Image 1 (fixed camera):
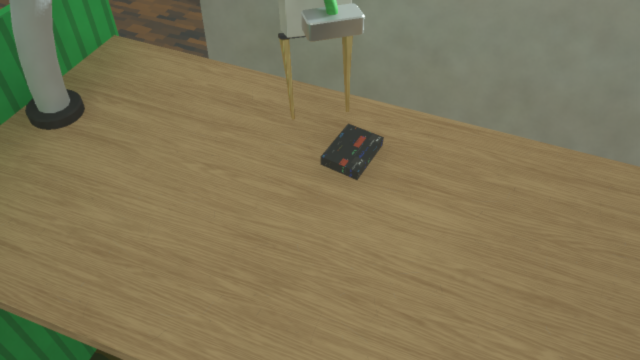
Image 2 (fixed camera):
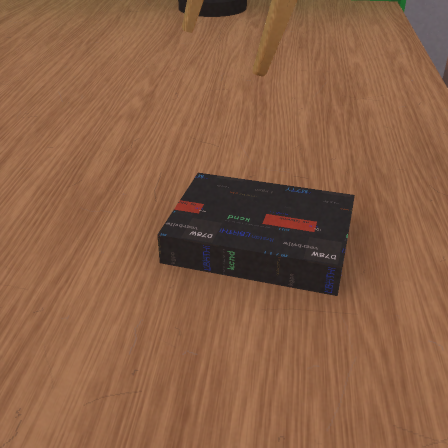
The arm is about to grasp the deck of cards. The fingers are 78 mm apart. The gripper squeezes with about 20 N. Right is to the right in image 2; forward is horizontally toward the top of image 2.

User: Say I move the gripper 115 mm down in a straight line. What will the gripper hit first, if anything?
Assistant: The deck of cards
